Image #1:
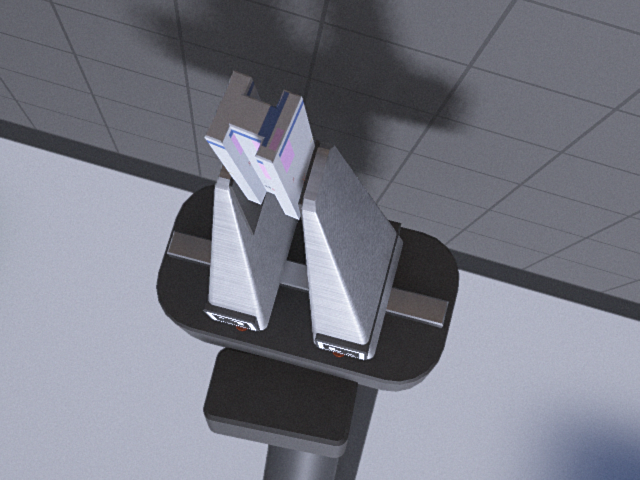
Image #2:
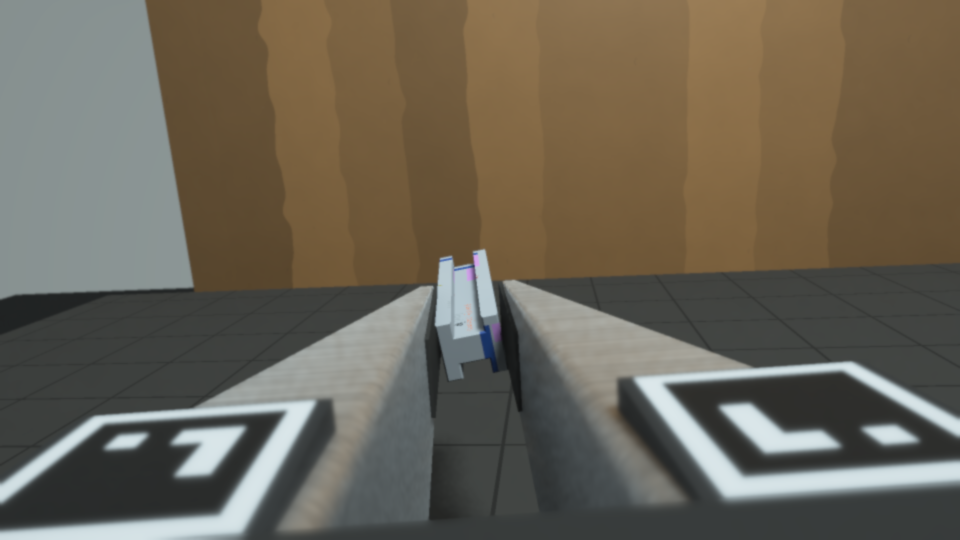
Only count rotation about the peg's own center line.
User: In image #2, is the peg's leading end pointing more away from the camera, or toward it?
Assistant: away
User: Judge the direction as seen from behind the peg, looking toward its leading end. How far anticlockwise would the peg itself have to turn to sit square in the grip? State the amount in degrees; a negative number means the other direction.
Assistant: -8
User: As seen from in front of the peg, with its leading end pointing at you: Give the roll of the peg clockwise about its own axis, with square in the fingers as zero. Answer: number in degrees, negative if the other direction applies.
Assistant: 8
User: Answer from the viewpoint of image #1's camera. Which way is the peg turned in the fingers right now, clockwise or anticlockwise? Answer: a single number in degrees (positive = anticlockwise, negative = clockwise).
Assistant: -8
